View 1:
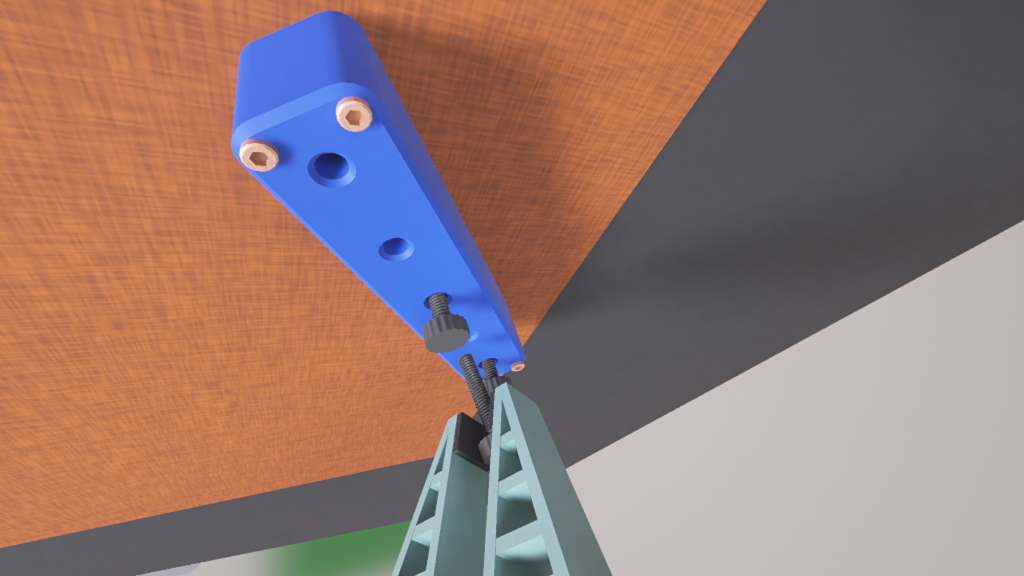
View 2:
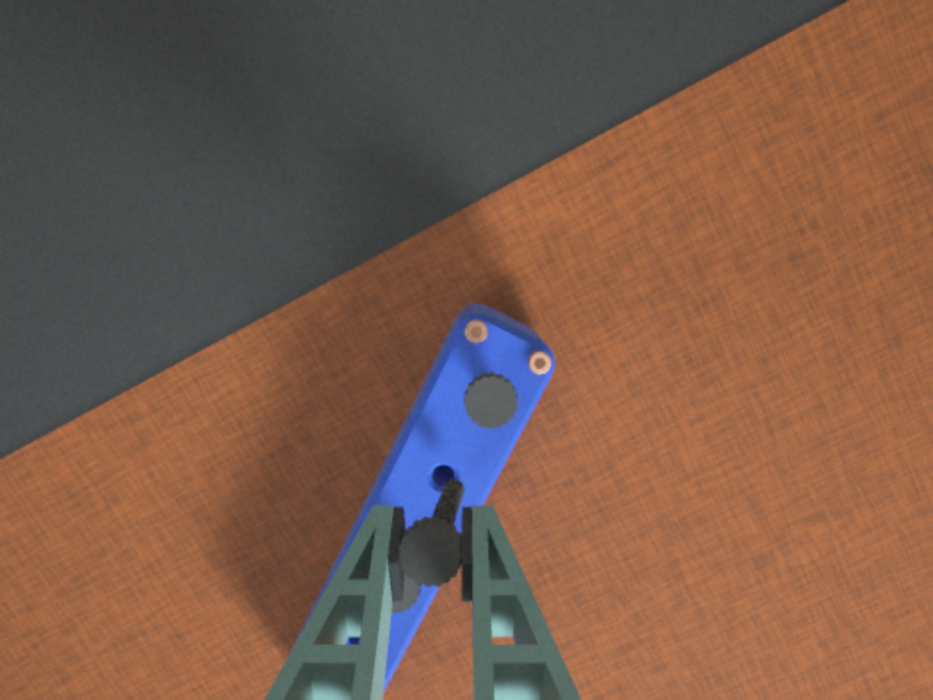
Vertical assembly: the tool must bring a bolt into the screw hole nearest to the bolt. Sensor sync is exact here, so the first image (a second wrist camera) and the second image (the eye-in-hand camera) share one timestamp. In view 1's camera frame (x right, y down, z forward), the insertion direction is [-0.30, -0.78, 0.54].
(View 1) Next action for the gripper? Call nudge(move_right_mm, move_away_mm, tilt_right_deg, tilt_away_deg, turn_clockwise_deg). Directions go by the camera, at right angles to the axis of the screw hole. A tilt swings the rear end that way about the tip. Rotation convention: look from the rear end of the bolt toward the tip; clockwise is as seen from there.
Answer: nudge(2.9, -1.9, -6, 5, 0)
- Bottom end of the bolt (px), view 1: (465, 357)
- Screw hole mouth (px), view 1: (466, 336)
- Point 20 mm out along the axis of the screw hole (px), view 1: (480, 383)
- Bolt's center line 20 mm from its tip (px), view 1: (483, 403)
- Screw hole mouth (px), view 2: (443, 477)
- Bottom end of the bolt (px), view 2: (454, 488)
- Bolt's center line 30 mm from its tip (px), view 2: (436, 537)
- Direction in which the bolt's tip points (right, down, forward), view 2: [0.13, -0.16, 0.98]
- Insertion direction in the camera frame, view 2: [0.00, -0.16, 0.99]
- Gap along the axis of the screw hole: 7.5 mm
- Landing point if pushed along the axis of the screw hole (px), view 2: (454, 478)
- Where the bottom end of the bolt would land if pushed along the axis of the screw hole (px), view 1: (460, 341)
